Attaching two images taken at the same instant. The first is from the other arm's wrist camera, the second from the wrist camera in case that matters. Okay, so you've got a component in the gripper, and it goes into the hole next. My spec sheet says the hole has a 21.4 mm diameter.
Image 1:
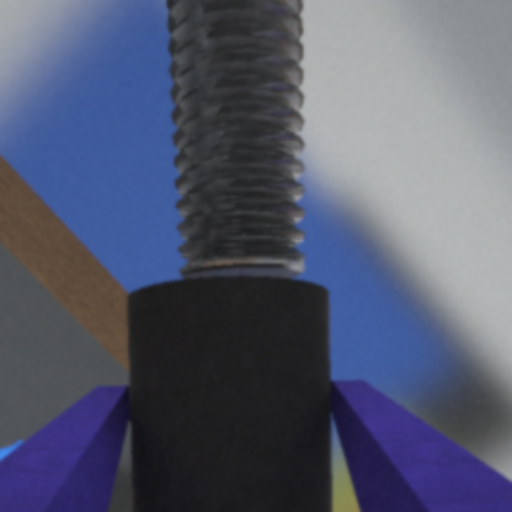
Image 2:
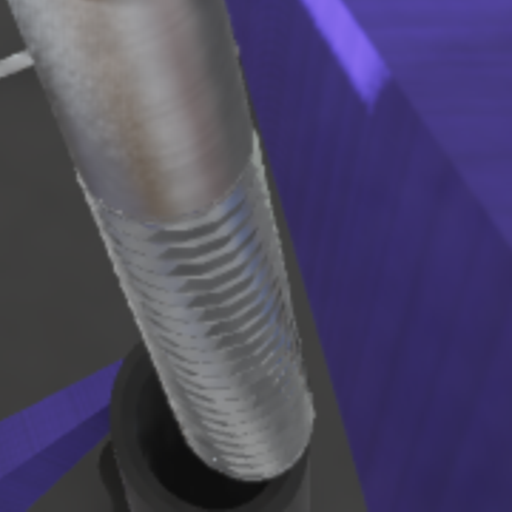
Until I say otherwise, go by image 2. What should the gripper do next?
Swing the component's back end 5° to the right, pivoting on its tip. Shift the component 5.7 mm to the left. Then guide it straight in.

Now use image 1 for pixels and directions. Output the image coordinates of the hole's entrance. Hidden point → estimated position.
(227, 298)

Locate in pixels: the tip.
(242, 276)

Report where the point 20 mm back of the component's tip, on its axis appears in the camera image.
(238, 139)

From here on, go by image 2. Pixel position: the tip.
(243, 404)

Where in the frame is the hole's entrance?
(205, 418)

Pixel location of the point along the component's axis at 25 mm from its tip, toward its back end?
(216, 317)

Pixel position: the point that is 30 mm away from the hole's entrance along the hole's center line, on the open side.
(188, 309)

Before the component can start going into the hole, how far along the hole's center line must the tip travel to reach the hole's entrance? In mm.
4.4 mm

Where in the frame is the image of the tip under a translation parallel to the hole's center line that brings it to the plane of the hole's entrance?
(244, 418)

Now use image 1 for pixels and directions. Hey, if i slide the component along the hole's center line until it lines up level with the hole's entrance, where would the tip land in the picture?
(242, 304)
